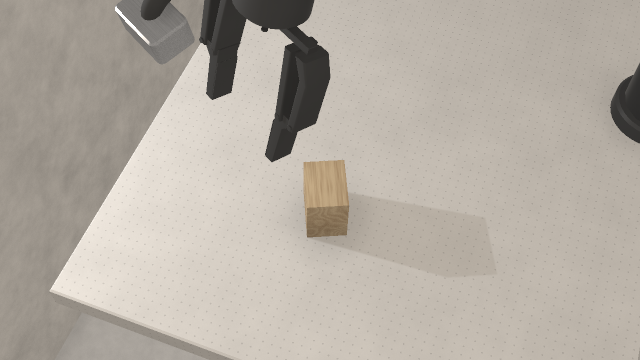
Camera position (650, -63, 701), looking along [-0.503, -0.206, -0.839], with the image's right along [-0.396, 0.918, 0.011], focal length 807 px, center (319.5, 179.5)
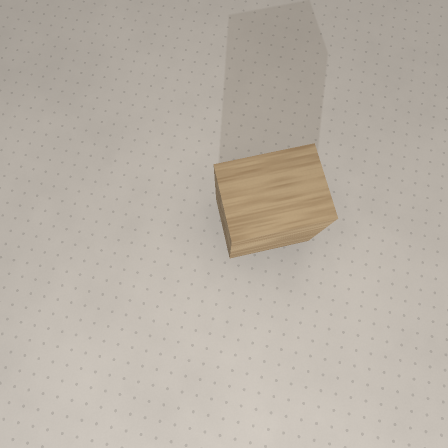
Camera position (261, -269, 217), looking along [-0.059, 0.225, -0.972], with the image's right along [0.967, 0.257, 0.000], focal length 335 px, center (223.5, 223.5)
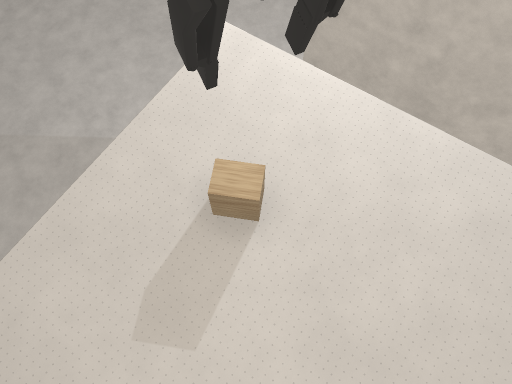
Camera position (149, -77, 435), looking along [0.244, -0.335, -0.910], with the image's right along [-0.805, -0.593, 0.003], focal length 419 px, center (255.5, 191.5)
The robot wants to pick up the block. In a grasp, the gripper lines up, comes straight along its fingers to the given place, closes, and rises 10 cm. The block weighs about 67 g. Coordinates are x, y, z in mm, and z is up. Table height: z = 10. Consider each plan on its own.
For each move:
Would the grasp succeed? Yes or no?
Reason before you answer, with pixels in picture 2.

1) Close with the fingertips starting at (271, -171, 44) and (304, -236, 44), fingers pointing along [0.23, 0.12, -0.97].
Open fingertips: (285, 135) and (321, 261)
Their height above the table: 34 mm
Way in: clear.
The fingers overlap it by 26 mm from their tips.
Width at the pads: 38 mm
Once gripped, the pads press on it head-on.
Weight: about 67 g
Center of mass: (267, 207)
The pads can hold that.
Answer: Yes

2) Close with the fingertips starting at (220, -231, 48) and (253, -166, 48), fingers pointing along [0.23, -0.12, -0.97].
Open fingertips: (166, 211) and (257, 117)
Their height above the table: 38 mm
Way in: clear.
The fingers overlap it by 12 mm from their tips.
They meet a corner or a slope.
That's too steep for friction to hold.
Answer: No

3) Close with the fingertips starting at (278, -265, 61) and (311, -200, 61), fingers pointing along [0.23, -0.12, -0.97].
Open fingertips: (262, 305) and (359, 190)
Their height above the table: 51 mm
Way in: clear.
The fingers overlap it by 8 mm from their tips.
They meet a corner or a slope.
That's too steep for friction to hold.
Answer: No

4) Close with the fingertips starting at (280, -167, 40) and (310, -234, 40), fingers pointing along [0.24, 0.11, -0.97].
Open fingertips: (300, 137) and (329, 261)
Their height above the table: 30 mm
Way in: clear.
The fingers overlap it by 31 mm from their tips.
Width at the pads: 39 mm
Once gripped, the pads press on it head-on.
Weight: about 67 g
Center of mass: (267, 207)
The pads can hold that.
Answer: Yes

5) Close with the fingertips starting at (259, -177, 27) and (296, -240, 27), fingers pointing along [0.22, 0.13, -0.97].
Open fingertips: (259, 153) and (296, 269)
Their height above the table: 17 mm
Way in: clear.
The fingers overlap it by 43 mm from their tips.
Width at the pads: 39 mm
Once gripped, the pads press on it head-on.
Weight: about 67 g
Center of mass: (267, 207)
The pads can hold that.
Answer: Yes

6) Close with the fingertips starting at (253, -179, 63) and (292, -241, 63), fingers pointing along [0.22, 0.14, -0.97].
Open fingertips: (255, 123) and (304, 260)
Their height above the table: 53 mm
Way in: clear.
The fingers overlap it by 6 mm from their tips.
Width at the pads: 39 mm
Once gripped, the pads press on it head-on.
Weight: about 67 g
Center of mass: (267, 207)
The pads can hold that.
Answer: Yes
